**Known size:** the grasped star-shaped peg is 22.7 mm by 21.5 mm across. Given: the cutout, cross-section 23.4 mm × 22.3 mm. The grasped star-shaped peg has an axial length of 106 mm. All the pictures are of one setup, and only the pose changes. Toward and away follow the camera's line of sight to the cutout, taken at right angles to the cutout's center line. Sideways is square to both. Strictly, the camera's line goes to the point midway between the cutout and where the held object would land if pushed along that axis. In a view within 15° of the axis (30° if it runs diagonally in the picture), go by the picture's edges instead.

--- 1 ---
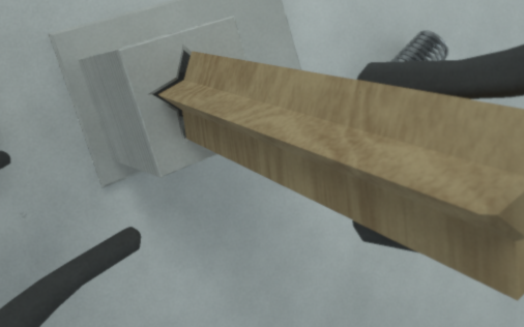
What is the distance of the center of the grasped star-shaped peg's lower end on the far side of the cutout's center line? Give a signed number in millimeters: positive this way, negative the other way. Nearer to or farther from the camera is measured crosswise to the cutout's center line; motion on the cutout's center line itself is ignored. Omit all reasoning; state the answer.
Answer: 0

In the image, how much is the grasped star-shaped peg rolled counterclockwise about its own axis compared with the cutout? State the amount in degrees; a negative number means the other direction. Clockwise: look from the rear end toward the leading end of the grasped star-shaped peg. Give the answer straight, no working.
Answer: -1

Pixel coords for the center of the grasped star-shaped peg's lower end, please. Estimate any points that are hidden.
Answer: (201, 94)

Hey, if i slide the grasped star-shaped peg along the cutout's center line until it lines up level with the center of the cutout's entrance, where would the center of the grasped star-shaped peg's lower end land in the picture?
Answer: (199, 94)

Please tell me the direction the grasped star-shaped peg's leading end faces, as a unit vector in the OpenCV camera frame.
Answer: [-0.52, -0.13, 0.84]

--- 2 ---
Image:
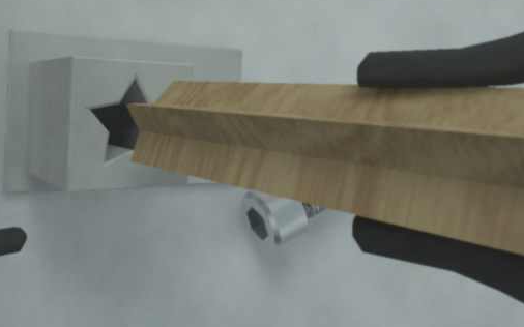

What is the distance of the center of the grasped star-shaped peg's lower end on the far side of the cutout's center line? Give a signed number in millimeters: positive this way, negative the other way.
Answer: 3

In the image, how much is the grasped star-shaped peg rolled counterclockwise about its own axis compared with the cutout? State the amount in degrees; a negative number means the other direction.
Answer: -10

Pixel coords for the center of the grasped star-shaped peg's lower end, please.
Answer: (161, 126)

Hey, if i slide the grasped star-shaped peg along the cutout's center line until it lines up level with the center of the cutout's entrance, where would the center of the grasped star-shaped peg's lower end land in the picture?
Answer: (144, 124)

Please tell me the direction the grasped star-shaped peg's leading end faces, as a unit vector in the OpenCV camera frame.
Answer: [-0.65, -0.03, 0.76]

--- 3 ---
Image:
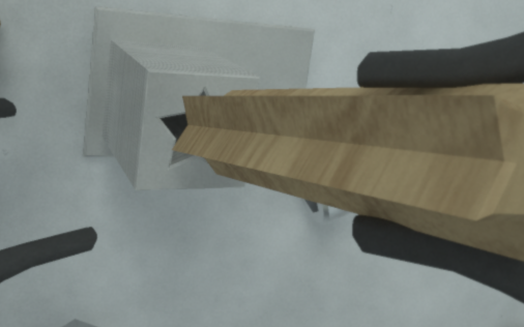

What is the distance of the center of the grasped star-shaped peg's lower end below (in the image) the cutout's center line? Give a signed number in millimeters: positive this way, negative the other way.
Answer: -5

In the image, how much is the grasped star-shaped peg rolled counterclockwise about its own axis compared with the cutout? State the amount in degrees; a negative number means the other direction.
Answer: -27

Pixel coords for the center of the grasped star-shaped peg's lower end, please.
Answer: (210, 129)

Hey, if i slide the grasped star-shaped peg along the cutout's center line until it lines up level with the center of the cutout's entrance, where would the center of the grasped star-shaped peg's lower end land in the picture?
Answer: (195, 116)

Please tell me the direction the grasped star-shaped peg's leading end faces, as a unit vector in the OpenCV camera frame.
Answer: [-0.49, 0.00, 0.87]

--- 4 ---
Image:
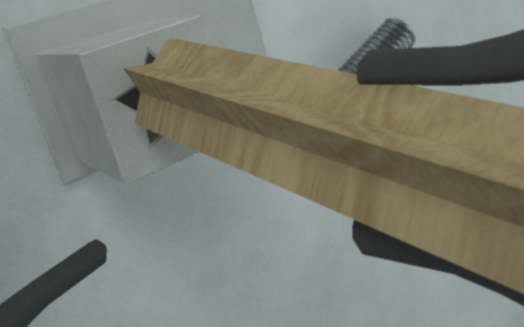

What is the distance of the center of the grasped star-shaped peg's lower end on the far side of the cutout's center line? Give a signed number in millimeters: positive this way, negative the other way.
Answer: -2

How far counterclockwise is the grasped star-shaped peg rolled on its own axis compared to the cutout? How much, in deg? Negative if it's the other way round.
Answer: -22

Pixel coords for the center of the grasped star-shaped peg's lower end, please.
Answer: (162, 84)

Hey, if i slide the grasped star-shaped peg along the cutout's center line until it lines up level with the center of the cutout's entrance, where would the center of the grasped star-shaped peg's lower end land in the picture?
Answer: (159, 84)

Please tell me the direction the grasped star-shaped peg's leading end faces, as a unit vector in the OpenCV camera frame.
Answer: [-0.65, -0.17, 0.75]

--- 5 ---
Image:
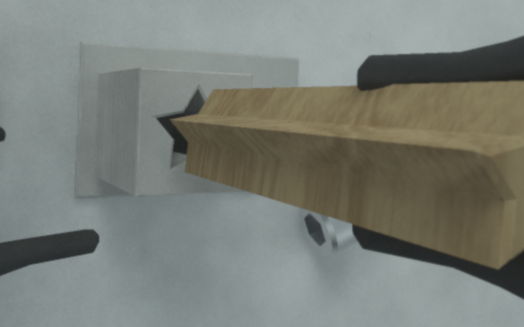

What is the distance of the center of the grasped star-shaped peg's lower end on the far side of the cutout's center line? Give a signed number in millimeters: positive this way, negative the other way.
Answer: 0

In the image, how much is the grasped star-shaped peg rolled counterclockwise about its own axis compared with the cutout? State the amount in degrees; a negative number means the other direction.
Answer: 0

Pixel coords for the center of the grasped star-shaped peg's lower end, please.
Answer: (210, 134)

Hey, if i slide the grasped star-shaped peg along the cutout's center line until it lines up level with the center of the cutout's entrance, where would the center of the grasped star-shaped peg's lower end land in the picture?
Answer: (197, 132)

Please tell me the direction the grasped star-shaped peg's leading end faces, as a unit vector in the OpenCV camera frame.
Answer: [-0.49, 0.00, 0.87]

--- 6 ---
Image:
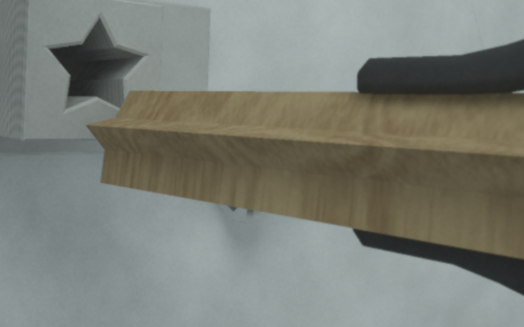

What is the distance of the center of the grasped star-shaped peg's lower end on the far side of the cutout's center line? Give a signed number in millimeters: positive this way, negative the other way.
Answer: 6

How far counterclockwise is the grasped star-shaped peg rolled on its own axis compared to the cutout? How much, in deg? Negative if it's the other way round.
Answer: 0

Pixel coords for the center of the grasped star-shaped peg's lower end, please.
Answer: (125, 140)

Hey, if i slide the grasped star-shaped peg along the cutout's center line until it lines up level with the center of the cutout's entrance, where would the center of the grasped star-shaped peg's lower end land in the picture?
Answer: (121, 139)

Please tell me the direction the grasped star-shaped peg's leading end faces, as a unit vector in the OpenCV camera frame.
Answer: [-0.75, -0.01, 0.66]

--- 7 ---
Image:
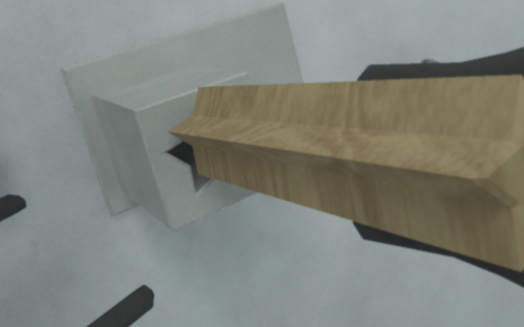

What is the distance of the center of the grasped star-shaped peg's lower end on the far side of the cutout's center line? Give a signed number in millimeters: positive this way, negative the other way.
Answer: -4

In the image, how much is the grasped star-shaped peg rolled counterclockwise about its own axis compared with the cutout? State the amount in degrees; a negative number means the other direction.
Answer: 0

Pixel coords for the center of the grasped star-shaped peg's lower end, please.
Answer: (210, 130)

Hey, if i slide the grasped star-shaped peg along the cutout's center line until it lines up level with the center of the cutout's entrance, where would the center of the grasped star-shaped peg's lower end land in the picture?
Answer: (205, 128)

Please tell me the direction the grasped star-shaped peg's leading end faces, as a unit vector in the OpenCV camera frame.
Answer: [-0.49, 0.00, 0.87]

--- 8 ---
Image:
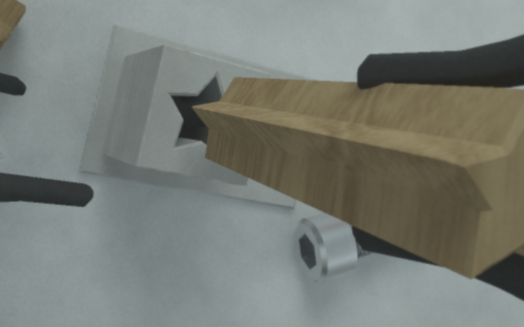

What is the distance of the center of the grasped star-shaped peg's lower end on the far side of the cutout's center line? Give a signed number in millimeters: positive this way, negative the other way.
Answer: 3

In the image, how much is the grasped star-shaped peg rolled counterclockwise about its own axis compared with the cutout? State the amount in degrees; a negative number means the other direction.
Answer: 11

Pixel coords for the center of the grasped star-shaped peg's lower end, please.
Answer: (230, 121)

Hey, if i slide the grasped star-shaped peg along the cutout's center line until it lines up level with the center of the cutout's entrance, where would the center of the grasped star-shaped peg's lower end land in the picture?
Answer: (215, 120)

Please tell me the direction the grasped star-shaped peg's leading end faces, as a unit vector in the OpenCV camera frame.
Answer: [-0.41, -0.04, 0.91]
